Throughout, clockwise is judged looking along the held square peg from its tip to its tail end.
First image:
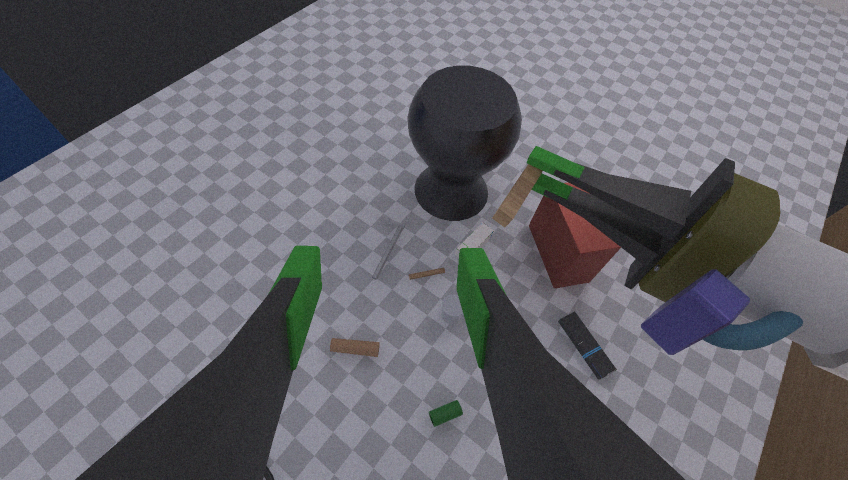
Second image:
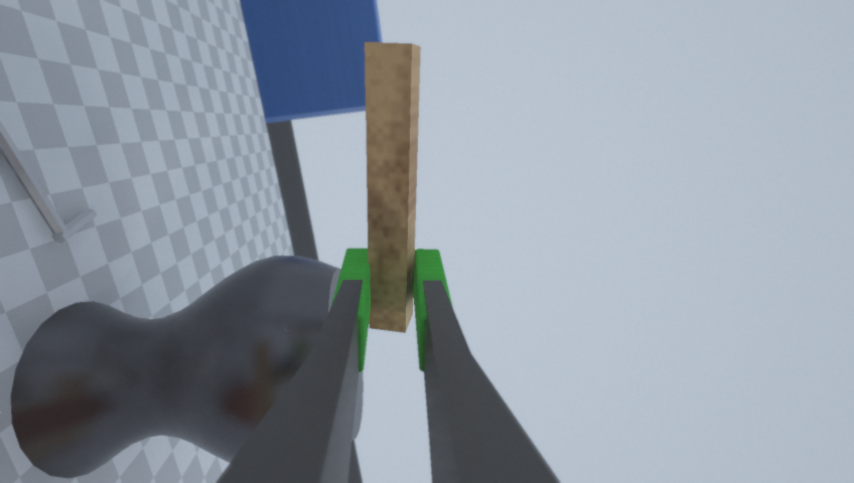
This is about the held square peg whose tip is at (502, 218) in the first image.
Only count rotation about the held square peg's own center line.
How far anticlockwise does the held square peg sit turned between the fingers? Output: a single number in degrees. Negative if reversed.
-13
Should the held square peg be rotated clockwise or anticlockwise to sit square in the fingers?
Anticlockwise
